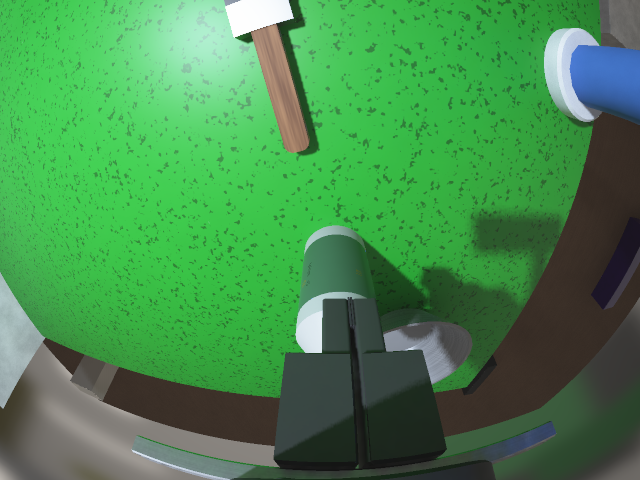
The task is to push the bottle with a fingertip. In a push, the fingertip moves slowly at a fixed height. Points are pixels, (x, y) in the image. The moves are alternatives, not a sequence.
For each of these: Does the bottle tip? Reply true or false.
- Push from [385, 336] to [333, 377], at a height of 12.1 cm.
true
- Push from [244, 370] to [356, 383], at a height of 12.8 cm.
true
